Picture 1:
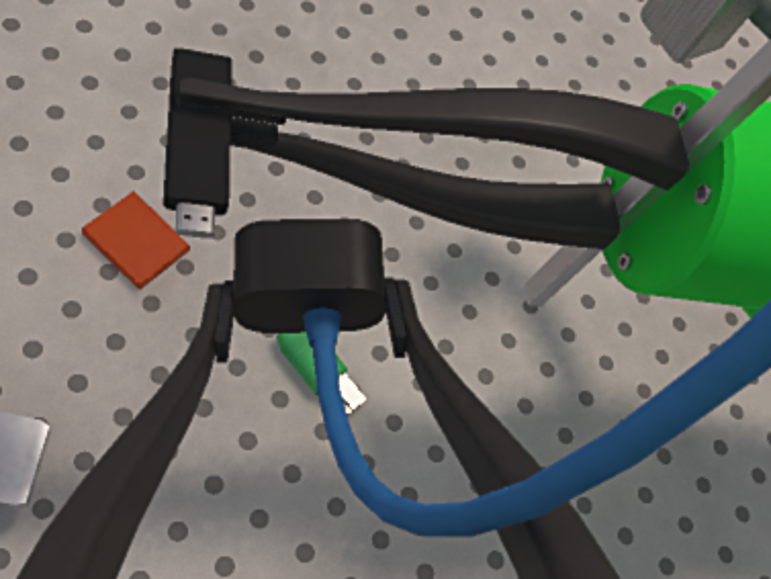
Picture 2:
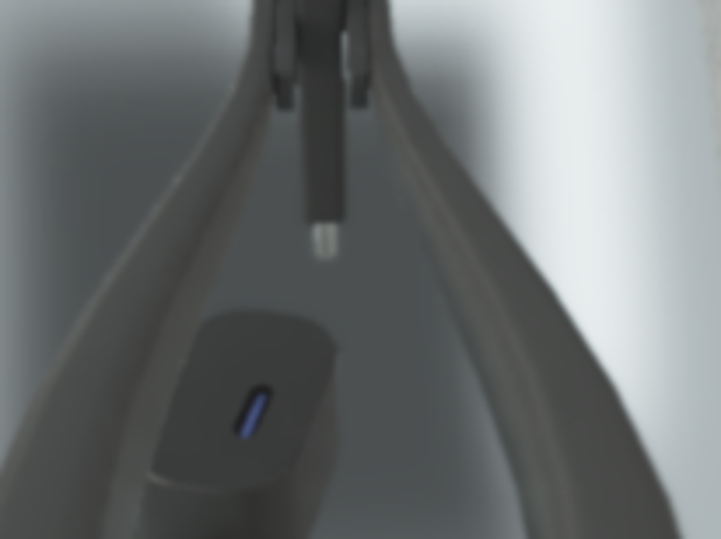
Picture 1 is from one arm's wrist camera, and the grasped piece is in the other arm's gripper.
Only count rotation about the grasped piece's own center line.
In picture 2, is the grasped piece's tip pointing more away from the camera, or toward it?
Away

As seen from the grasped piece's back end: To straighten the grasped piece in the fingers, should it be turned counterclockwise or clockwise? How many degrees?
2 deg counterclockwise

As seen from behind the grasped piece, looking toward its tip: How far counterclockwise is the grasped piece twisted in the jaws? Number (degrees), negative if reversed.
-2
